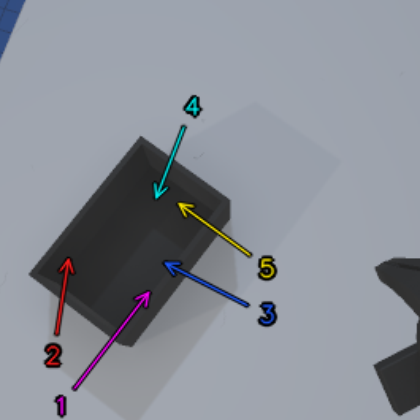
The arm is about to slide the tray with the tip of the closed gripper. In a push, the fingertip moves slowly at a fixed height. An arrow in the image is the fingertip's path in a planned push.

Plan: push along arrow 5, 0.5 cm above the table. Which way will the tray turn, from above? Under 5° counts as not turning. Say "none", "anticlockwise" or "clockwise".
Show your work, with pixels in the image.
The push goes from (249, 254) to (179, 203).
In the image, it goes mostly left.
The center of mass is at (137, 245). Projected to the push's height, it's at (140, 249).
The push's line passes above the center of mass.
Pushing left, above the center of mass, turns it counterclockwise.
Answer: anticlockwise
